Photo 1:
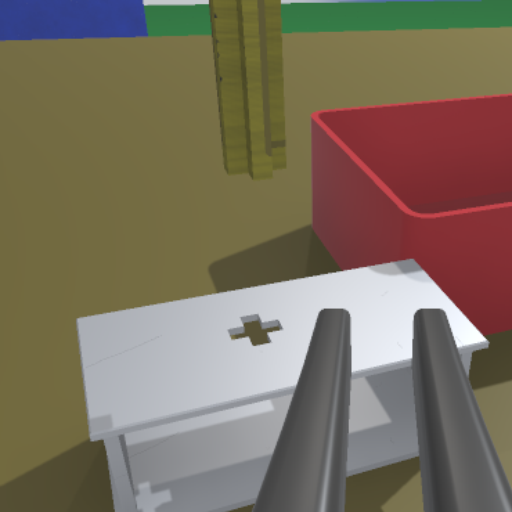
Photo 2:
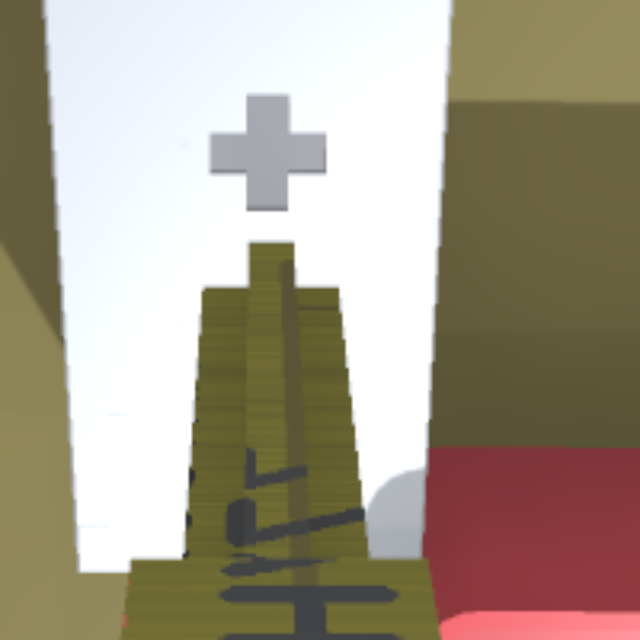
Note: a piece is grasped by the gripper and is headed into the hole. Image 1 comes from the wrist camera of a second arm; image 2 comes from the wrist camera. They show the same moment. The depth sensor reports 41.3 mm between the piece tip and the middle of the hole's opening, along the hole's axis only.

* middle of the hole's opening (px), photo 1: (255, 329)
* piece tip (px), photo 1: (255, 168)
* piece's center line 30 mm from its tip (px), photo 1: (245, 13)
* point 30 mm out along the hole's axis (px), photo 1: (247, 218)
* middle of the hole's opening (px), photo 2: (267, 154)
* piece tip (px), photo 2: (270, 308)
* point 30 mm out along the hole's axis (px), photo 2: (269, 241)
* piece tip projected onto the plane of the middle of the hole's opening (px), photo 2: (268, 177)
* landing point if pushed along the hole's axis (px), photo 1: (265, 327)

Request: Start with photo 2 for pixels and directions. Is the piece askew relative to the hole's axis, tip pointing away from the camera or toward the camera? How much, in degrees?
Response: 0.0°

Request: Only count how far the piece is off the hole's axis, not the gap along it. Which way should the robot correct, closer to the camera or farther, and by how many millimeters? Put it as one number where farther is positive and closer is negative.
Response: -3 mm

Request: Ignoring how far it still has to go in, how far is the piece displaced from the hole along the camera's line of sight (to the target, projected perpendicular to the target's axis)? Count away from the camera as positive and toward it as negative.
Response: +3 mm

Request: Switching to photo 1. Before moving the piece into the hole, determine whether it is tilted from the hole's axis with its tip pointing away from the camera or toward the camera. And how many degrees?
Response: 0.0°

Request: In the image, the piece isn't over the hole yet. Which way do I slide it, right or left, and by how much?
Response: Left, 2 mm

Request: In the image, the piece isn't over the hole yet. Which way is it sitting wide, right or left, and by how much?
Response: Right, 2 mm
